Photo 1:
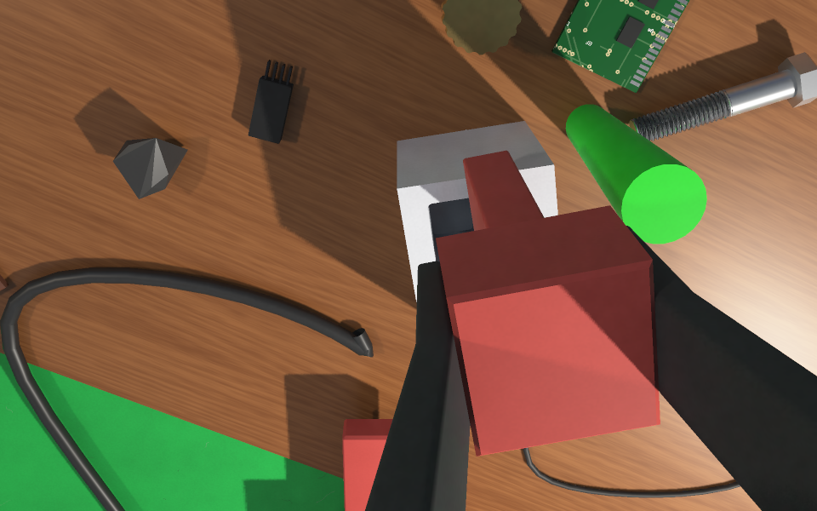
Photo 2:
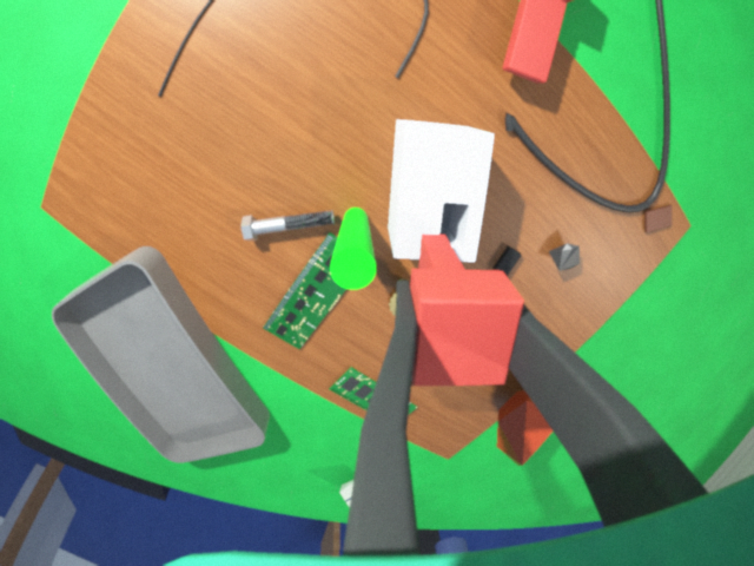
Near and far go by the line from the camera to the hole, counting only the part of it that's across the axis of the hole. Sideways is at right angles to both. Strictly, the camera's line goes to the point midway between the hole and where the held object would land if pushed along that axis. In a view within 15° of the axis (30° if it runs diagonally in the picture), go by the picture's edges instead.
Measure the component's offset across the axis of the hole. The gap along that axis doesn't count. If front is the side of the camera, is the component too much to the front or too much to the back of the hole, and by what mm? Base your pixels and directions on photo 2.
Too much to the back, 7 mm.
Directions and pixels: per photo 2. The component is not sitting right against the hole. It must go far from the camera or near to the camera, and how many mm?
Near to the camera, by 7 mm.
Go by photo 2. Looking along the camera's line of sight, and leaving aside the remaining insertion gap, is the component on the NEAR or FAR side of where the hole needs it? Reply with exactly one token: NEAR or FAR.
FAR
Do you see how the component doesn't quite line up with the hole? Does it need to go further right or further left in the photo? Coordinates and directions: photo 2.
It needs to go further right.
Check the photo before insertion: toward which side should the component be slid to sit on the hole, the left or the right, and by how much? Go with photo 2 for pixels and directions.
The right, 18 mm
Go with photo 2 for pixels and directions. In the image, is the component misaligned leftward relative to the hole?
Yes
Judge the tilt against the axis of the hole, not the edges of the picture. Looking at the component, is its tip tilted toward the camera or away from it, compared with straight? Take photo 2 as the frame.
away
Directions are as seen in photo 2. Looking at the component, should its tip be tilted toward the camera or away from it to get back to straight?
toward
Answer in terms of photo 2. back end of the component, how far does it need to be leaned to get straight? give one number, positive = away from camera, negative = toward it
+2°
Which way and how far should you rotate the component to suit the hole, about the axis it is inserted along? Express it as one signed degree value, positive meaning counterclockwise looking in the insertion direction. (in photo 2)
-2°
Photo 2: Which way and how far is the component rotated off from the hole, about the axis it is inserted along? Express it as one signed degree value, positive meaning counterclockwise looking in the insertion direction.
+2°
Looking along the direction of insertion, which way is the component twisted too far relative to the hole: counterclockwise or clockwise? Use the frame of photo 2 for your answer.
counterclockwise
